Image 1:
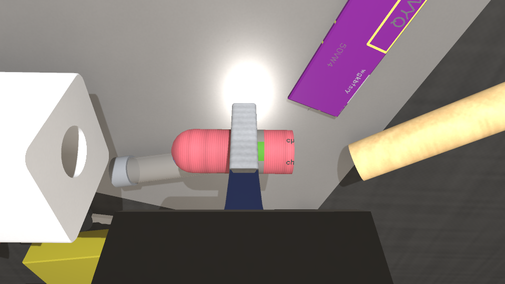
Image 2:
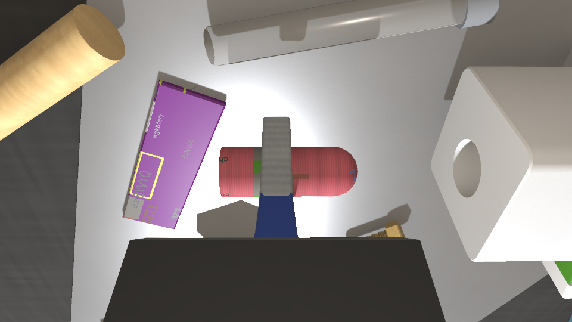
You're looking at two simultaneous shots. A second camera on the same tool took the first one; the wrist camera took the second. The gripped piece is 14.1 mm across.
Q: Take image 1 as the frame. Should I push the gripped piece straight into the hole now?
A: Yes. It's lined up and straight, so guide it straight in.
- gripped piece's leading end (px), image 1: (172, 150)
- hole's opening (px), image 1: (74, 151)
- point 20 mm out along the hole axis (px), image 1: (137, 152)
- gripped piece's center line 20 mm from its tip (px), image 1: (234, 151)
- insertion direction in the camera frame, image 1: [-1.00, -0.01, -0.01]
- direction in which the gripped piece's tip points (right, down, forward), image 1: [-1.00, -0.01, -0.01]
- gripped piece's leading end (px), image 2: (356, 171)
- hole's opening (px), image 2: (465, 168)
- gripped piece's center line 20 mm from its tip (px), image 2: (286, 171)
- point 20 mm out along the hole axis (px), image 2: (396, 168)
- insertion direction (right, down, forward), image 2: [1.00, -0.01, 0.03]
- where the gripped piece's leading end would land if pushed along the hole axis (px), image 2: (464, 170)
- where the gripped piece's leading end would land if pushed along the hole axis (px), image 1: (73, 149)
